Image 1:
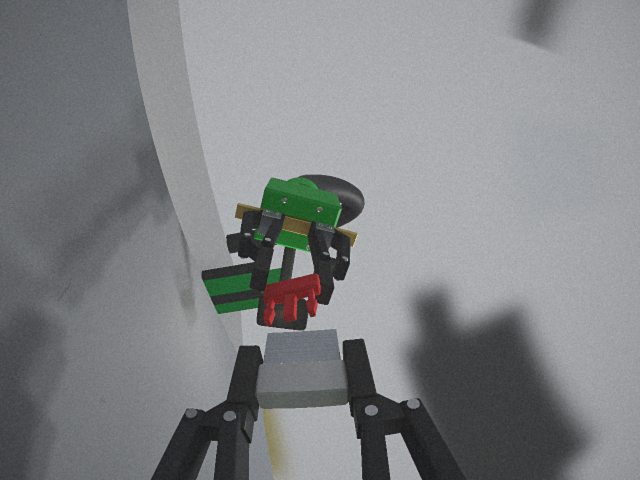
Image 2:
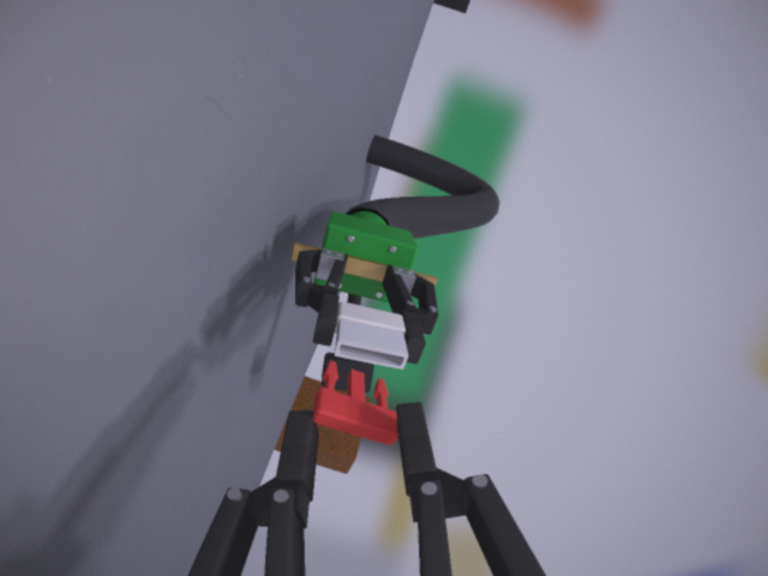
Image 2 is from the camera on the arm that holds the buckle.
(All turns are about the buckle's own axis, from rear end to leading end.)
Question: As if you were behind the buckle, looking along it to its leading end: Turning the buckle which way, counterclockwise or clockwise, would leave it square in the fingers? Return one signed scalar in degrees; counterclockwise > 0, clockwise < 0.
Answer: 30

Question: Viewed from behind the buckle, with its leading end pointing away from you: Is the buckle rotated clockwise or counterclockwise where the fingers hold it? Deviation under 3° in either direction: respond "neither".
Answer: Clockwise

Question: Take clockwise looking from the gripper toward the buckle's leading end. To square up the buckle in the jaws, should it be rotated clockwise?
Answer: No
